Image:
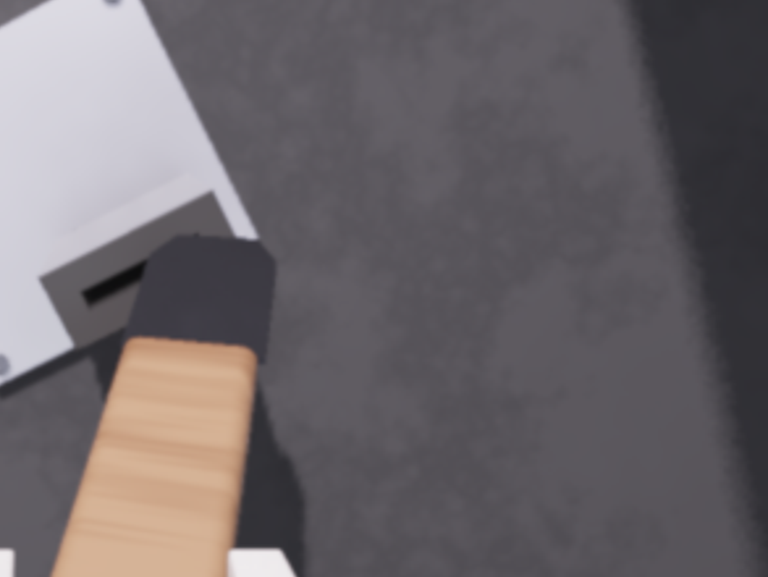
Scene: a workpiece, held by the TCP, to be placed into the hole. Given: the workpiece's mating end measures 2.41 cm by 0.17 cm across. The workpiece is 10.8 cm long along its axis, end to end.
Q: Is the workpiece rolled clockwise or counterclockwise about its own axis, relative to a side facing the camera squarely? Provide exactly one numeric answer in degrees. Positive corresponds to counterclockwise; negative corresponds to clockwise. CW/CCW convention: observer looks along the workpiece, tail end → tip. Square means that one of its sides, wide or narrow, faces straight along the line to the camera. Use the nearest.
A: 11

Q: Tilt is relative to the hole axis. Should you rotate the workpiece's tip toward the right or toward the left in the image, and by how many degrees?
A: Toward the left, 13°

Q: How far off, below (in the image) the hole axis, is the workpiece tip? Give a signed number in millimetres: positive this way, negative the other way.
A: -7

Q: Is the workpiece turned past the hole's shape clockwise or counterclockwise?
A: clockwise

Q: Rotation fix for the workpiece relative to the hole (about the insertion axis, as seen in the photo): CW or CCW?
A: CCW

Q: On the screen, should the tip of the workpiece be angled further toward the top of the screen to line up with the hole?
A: No

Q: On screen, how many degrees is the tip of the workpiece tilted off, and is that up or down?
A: 27°, up
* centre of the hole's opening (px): (143, 271)
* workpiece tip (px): (217, 238)
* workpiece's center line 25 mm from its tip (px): (199, 317)

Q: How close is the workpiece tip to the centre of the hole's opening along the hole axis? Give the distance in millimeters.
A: Can't tell exactly when looking along the axis: roughly 0 to 10 mm. A look from the side would settle it.
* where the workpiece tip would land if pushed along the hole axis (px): (215, 236)
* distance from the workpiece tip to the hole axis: 16 mm
